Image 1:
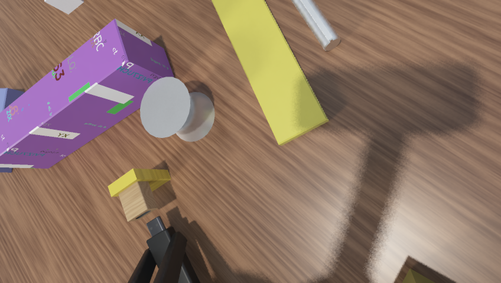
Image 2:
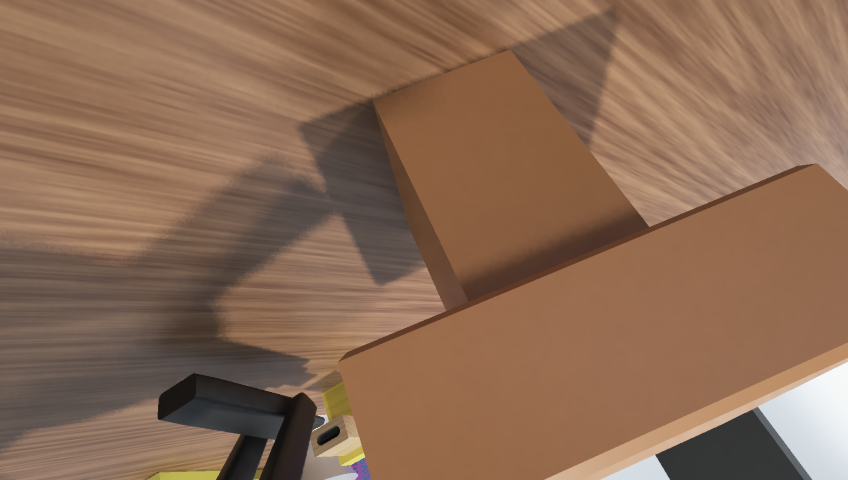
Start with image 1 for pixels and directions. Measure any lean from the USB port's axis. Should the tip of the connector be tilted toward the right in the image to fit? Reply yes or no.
yes
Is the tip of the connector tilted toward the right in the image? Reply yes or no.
no
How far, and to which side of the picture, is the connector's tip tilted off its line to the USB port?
5° to the left
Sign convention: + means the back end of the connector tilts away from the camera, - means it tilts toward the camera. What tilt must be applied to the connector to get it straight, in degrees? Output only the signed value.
-5
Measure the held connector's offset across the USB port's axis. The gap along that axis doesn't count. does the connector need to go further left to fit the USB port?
yes
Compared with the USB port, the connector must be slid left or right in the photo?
Left
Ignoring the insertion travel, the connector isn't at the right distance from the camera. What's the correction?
Bring it closer to the camera.
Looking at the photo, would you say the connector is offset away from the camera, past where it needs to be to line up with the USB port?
Yes
